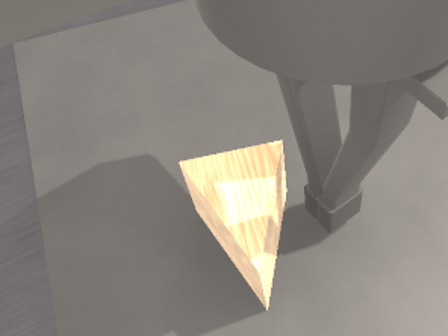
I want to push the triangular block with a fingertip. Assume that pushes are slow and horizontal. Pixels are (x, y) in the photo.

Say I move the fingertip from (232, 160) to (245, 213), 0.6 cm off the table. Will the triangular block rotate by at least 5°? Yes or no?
No
